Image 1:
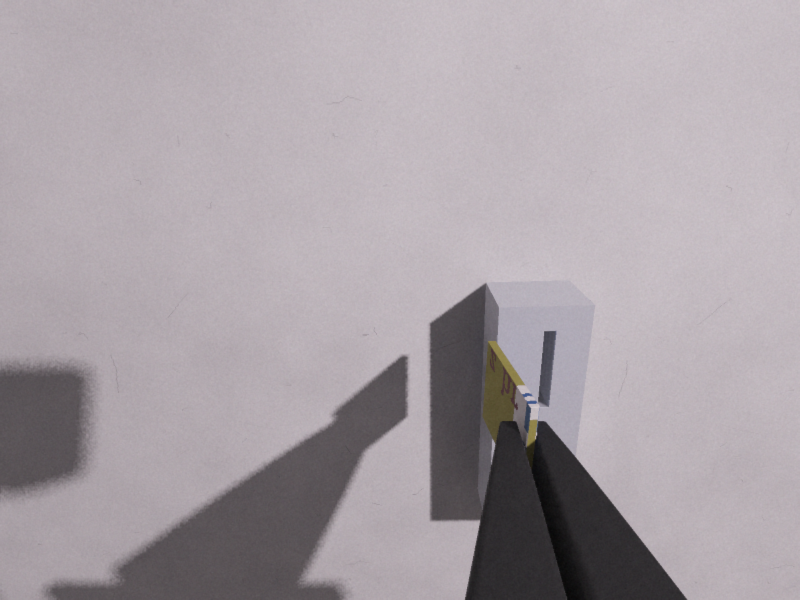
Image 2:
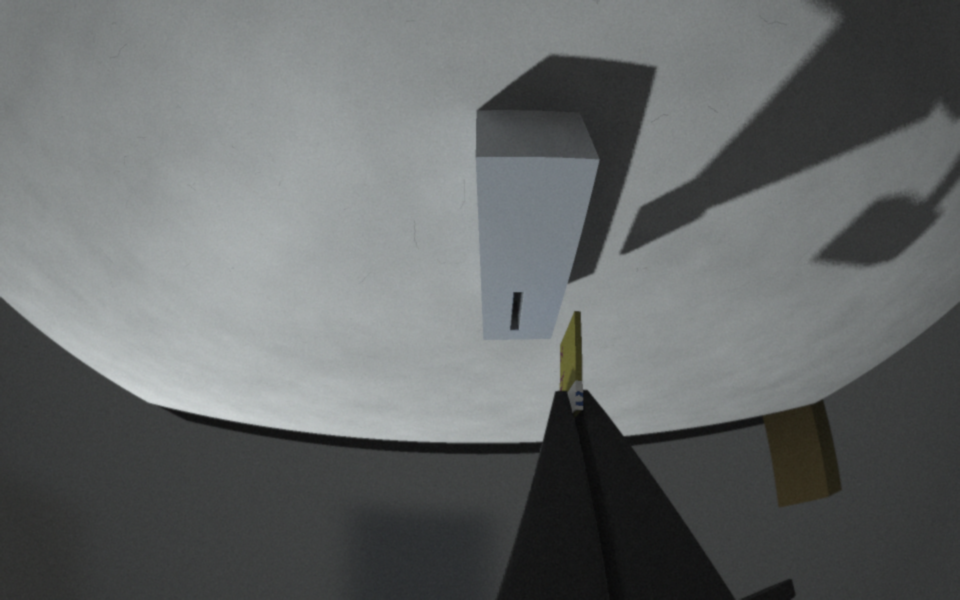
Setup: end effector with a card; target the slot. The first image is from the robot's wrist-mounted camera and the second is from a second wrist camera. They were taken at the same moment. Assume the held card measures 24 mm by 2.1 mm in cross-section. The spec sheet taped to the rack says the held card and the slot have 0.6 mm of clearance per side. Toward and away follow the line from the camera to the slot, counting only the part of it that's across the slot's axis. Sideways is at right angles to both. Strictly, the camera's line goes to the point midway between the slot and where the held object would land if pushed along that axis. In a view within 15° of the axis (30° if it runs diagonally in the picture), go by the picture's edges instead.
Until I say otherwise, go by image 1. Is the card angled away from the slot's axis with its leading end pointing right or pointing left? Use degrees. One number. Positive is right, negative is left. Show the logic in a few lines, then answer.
Leading end at [488, 379]
30 mm back along its center line: [526, 448]
If it were straight, that would be at [512, 449]
The difference has a component of 13.2 px right
At about 4.54 px/mm, that's 13.2 / 4.54 = 2.9 mm
Its rear end leans asin(2.9 / 30) = 6° that way, so its leading end points left
Answer: -6

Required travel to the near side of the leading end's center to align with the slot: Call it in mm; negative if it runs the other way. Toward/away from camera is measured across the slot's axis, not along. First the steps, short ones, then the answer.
Image 1: leading end at [488, 379], slot at [546, 370]
Image 2: leading end at [569, 328], slot at [516, 312]
Let g be the gap along the axis, d the offset away from image 1's camera, and s the offset to the right in image 1
s ≈ -15.9 mm
In image 1 it looks -5.0 mm out along the axis: 0.55 g + 0.83 d + 0.08 s = -5.0
In image 2 it looks 6.6 mm out along the axis: 0.86 g - 0.48 d + 0.17 s = 6.6
Solving: g = 6.1 mm, d = -8.5 mm
Answer: -8.5
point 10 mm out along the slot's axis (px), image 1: [556, 388]
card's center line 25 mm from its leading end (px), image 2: [569, 399]
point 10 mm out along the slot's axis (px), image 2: [518, 338]
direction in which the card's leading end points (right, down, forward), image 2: [0.11, -0.84, 0.54]
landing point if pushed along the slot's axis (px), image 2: [567, 313]
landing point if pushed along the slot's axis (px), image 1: [484, 368]
